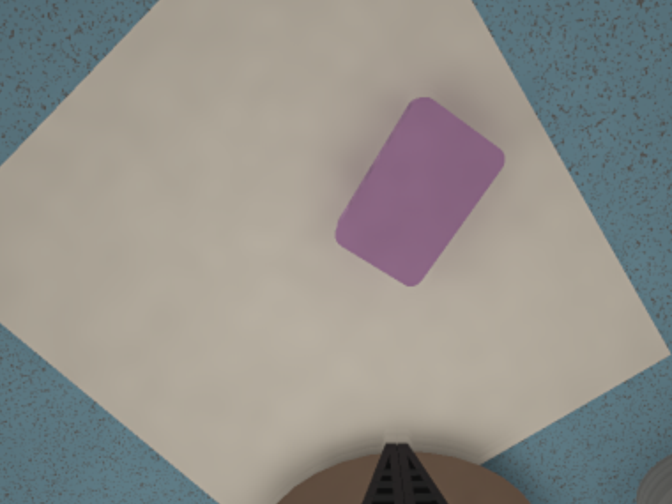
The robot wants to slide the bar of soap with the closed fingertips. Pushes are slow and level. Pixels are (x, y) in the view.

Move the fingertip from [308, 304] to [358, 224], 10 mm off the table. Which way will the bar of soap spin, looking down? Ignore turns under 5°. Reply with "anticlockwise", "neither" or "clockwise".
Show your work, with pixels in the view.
In the view, it goes mostly up.
The center of mass is at [415, 195].
The push's line passes left of the center of mass.
Pushing up, left of the center of mass, turns it clockwise.
Answer: clockwise
